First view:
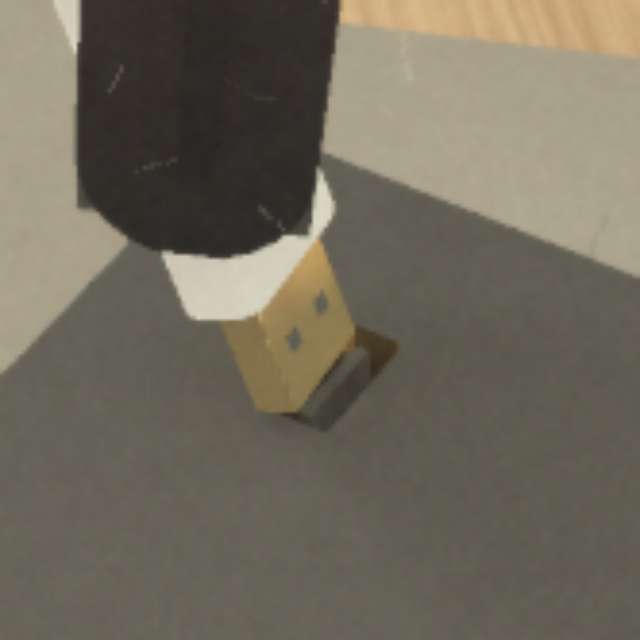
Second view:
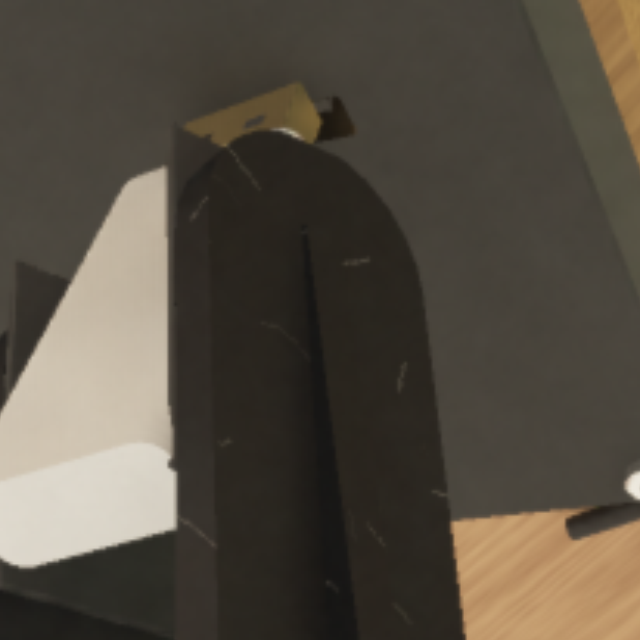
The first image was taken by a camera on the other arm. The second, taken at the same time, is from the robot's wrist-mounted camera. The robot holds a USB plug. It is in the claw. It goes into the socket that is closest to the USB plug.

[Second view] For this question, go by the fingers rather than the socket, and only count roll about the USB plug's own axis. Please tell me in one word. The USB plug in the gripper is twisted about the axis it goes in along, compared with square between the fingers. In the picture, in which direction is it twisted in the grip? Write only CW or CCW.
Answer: CW

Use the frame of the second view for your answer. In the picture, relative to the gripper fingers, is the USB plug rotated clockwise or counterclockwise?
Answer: It's rotated clockwise.

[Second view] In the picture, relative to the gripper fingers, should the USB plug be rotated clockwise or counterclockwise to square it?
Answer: It should be rotated counterclockwise.

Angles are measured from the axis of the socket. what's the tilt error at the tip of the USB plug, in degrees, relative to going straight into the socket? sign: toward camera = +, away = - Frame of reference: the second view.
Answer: -17.2°

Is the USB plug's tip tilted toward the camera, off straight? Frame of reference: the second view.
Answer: No.

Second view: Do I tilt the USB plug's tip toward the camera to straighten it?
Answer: Yes.

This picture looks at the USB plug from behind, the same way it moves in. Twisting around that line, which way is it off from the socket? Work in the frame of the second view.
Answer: Counterclockwise.

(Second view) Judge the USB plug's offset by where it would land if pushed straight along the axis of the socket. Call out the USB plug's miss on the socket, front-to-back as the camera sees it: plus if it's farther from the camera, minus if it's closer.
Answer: -1.3 mm

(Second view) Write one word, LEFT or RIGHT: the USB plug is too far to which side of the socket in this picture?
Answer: LEFT

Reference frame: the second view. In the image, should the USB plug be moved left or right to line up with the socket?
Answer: Right

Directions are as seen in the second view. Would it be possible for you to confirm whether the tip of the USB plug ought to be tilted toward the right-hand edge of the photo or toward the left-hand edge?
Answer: It ought to be tilted toward the left-hand edge.

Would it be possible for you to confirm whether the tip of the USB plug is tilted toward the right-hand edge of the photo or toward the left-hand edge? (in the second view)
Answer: It is tilted toward the right-hand edge.
